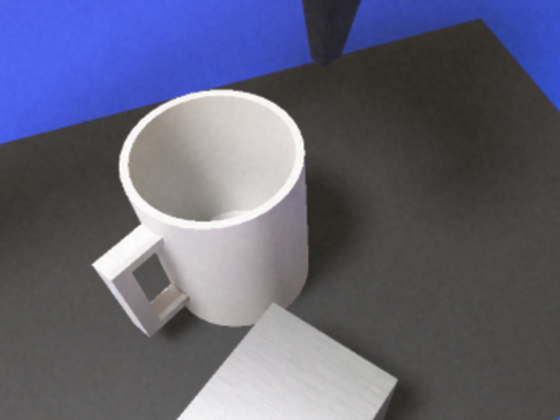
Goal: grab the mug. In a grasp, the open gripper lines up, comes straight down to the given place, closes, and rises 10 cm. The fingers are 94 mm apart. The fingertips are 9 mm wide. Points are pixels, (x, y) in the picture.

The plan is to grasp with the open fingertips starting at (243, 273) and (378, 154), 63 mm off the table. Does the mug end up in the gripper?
No.
